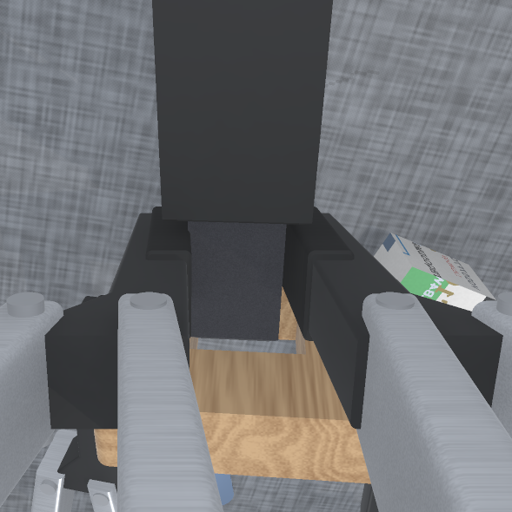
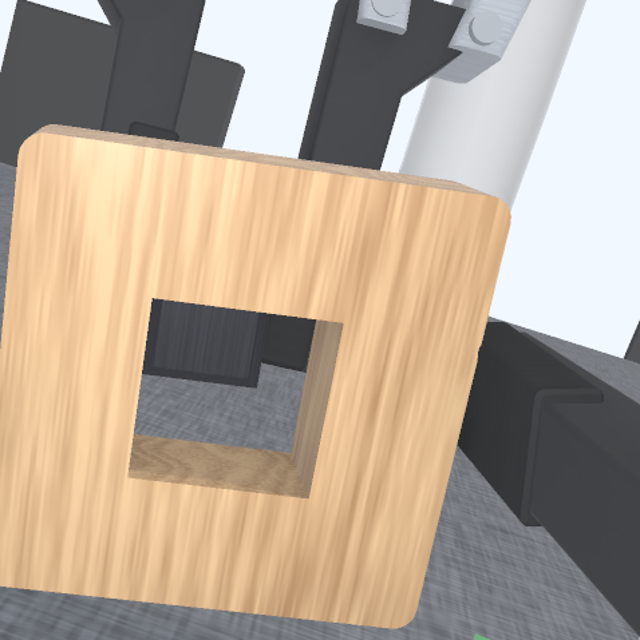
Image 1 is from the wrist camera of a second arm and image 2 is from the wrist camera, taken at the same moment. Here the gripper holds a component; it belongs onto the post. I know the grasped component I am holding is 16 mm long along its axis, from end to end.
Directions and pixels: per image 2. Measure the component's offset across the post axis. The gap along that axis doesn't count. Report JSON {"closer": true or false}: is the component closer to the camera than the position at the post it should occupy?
{"closer": false}
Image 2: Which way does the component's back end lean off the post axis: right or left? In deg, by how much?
0°
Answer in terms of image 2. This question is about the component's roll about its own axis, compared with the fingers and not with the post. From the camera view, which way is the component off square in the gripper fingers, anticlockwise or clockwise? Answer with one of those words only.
clockwise
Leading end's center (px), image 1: [247, 315]
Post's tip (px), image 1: [235, 318]
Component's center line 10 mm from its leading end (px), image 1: [246, 350]
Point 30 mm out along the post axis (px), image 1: [232, 420]
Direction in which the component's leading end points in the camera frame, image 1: [-0.03, -0.84, -0.54]
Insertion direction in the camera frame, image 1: [-0.03, -0.84, -0.54]
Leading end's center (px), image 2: [222, 365]
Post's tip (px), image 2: [207, 326]
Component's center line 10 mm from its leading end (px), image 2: [229, 387]
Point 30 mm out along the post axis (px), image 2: [225, 393]
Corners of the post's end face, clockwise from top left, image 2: [166, 273], [263, 286], [247, 378], [153, 366]
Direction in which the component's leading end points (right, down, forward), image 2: [-0.03, -0.32, 0.95]
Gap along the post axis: 3 mm
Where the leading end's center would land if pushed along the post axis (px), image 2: [221, 360]
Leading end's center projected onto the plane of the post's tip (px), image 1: [248, 306]
